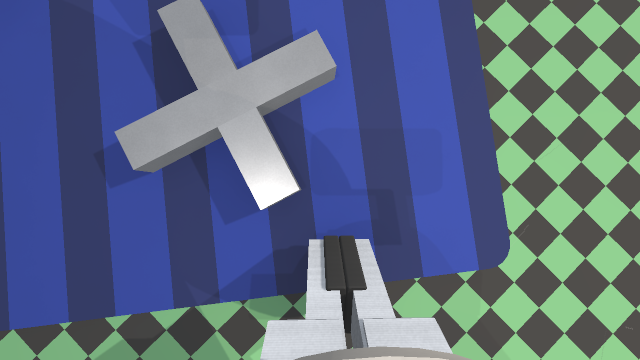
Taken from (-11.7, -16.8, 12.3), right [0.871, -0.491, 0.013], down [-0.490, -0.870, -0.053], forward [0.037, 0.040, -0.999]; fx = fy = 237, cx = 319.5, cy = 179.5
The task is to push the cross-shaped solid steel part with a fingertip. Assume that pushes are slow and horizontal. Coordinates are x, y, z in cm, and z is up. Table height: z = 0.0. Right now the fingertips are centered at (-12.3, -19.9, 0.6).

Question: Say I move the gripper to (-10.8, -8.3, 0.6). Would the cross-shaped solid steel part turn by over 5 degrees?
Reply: Yes.

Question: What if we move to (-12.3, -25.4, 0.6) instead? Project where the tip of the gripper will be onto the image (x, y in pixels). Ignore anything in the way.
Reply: (394, 356)

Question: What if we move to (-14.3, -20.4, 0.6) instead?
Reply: (306, 284)

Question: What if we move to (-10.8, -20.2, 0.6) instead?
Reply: (367, 244)

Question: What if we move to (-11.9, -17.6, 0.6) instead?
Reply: (321, 209)

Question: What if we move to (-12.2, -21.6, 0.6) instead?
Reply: (358, 284)
